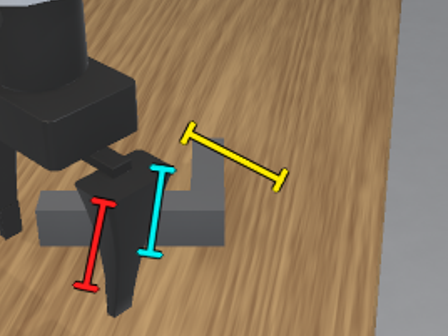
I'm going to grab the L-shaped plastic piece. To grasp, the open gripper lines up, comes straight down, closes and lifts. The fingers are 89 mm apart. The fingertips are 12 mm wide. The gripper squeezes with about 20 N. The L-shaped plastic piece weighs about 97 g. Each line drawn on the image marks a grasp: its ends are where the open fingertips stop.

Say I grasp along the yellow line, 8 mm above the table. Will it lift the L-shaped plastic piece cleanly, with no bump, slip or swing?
No.
